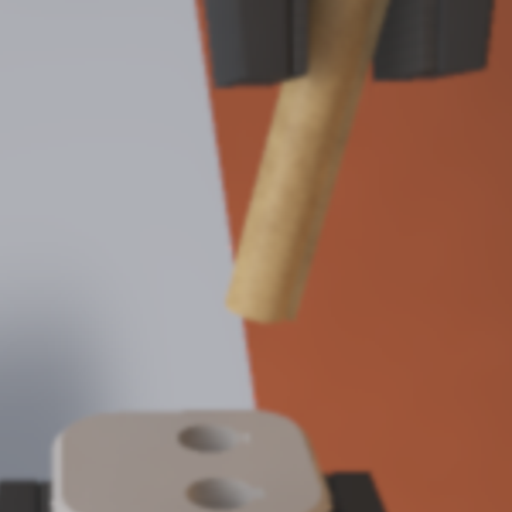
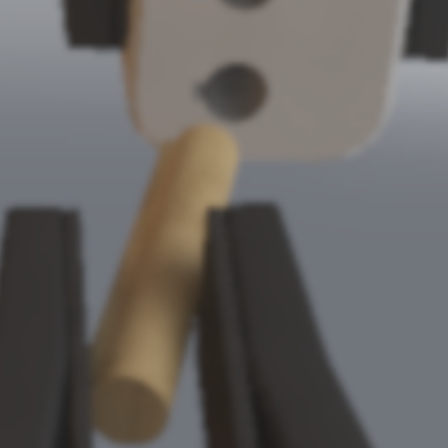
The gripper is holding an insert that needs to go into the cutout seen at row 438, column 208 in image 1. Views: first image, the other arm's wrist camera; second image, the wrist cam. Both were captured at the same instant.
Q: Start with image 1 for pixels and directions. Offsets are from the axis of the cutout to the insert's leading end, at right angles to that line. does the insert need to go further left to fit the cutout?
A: yes
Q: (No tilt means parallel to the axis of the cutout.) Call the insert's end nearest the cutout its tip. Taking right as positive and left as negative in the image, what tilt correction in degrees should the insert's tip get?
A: 12.9°
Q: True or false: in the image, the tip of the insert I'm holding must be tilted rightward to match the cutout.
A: True
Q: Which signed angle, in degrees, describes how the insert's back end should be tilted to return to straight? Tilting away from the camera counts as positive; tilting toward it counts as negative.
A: -2.7°
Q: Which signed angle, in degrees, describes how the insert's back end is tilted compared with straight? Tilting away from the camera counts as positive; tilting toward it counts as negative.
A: +2.7°
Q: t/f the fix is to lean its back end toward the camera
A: true
